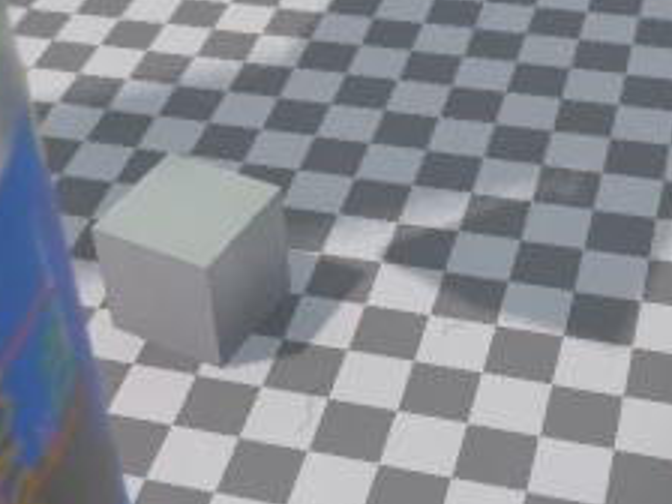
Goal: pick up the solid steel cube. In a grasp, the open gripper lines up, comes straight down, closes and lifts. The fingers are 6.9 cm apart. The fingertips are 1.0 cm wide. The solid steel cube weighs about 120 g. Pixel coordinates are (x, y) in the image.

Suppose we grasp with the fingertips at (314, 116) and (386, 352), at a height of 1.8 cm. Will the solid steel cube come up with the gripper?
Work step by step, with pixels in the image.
Way in: clear.
Between the pads: nothing. They close 0.6 cm to the side of it.
Answer: No
